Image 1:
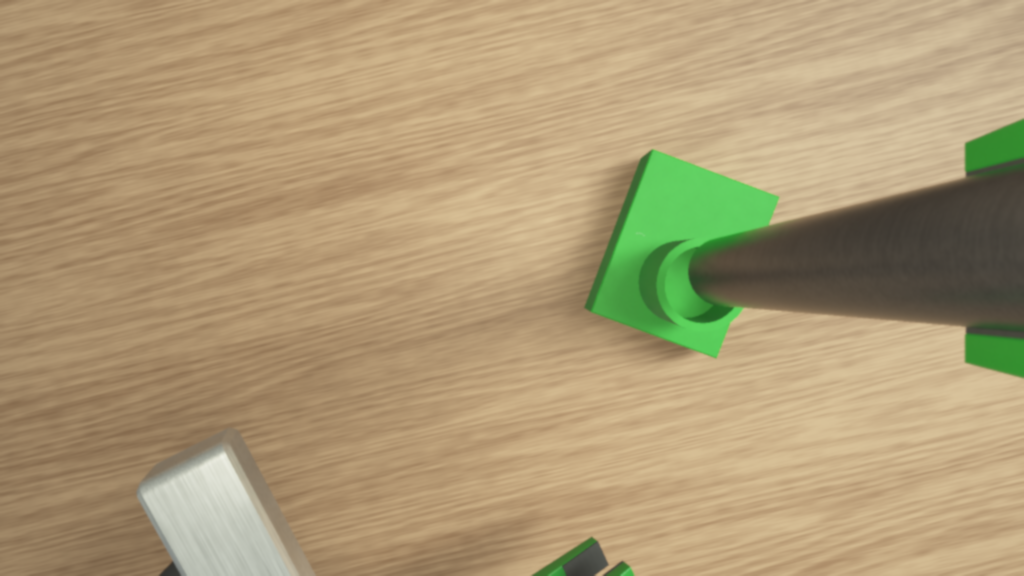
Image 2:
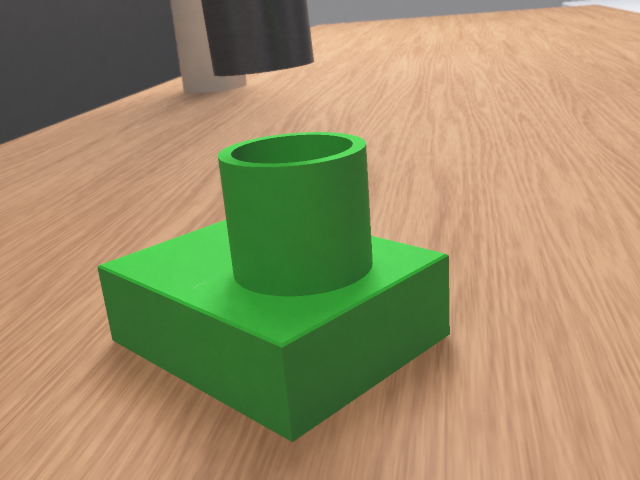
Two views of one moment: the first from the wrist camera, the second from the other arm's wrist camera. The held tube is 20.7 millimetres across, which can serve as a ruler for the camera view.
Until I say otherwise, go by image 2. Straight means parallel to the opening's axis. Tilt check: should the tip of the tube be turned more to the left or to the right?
left
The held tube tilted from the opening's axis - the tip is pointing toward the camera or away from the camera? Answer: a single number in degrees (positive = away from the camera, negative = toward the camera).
-1
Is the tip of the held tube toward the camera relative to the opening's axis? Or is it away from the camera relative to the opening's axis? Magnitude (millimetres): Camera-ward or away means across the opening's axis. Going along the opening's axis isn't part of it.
away, 2.2 mm
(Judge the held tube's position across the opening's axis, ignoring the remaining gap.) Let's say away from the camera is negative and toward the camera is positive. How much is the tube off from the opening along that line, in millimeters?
-2.2 mm
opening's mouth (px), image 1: [703, 284]
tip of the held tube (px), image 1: [722, 271]
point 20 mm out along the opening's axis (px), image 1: [725, 287]
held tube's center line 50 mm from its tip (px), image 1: [806, 265]
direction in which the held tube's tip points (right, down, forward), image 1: [0.00, 0.00, 1.00]
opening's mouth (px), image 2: [291, 147]
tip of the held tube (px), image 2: [264, 68]
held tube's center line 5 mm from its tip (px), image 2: [260, 42]
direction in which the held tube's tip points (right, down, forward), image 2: [0.12, 0.94, 0.33]
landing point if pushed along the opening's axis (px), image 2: [272, 147]
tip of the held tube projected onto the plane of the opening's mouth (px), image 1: [703, 270]
